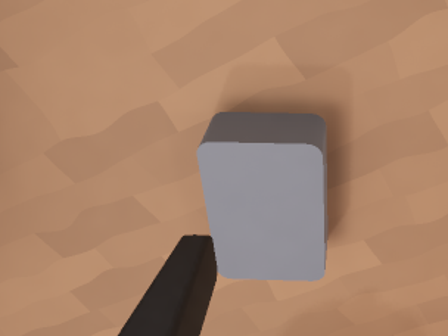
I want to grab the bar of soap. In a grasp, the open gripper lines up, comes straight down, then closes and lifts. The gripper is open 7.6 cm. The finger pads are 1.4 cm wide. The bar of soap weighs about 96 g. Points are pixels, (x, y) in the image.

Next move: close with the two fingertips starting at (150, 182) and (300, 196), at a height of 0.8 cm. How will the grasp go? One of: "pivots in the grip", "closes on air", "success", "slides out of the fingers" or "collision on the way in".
collision on the way in
